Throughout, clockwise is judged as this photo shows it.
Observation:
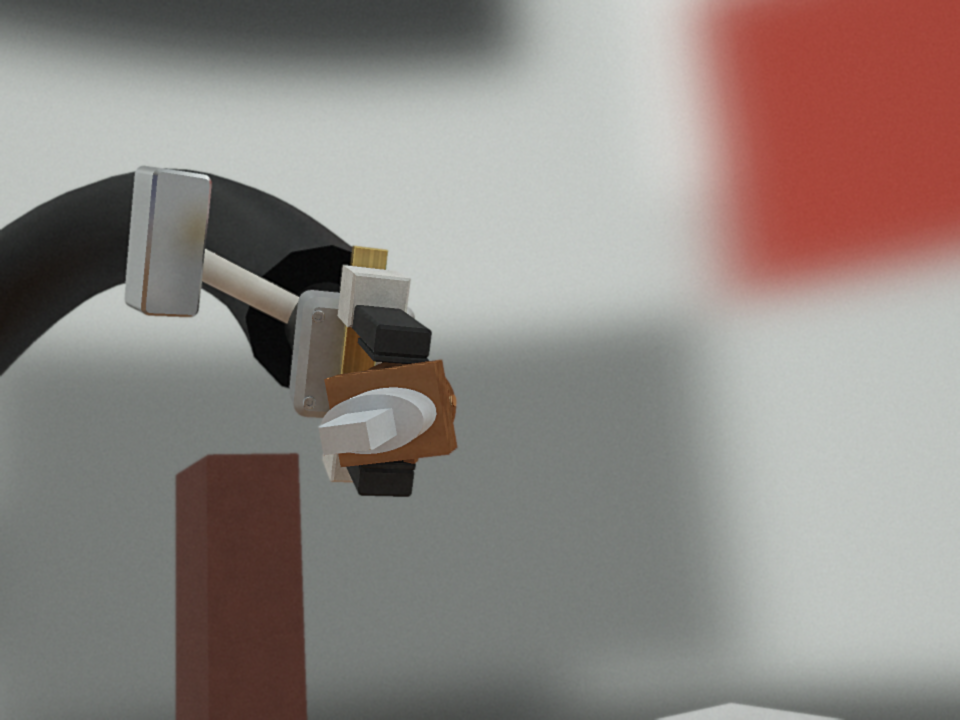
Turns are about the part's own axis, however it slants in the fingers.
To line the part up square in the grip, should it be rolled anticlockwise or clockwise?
clockwise
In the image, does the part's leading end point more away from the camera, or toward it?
toward
